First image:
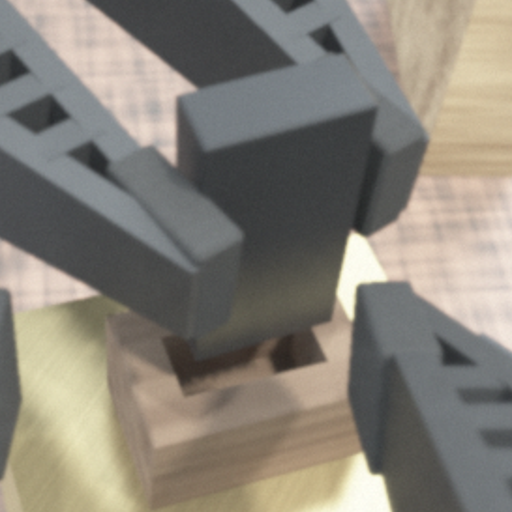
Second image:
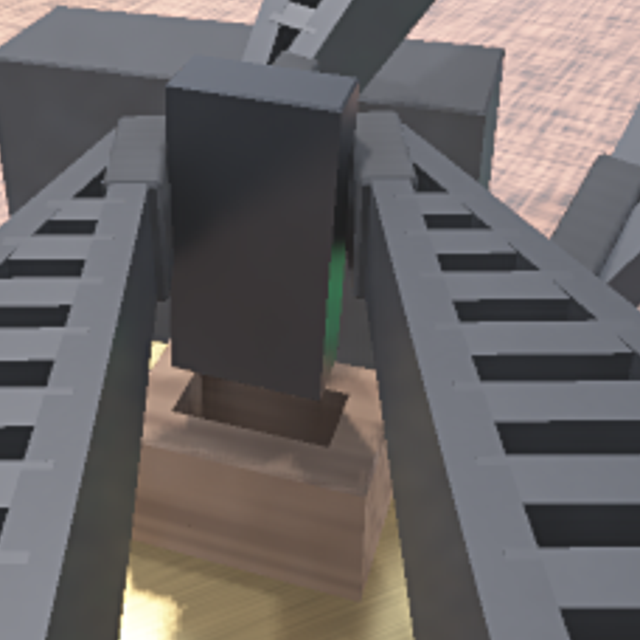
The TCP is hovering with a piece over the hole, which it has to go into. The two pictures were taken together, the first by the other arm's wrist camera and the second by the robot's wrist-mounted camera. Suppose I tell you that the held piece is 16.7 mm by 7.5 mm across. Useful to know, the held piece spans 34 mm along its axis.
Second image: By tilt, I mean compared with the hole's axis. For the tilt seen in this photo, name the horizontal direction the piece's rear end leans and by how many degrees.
Right, 2°
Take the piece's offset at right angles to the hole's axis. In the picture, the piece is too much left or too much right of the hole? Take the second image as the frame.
Too much left
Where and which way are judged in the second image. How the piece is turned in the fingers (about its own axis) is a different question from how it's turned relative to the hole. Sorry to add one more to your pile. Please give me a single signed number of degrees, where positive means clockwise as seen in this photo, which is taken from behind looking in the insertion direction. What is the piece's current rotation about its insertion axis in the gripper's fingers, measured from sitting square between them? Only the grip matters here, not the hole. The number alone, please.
18
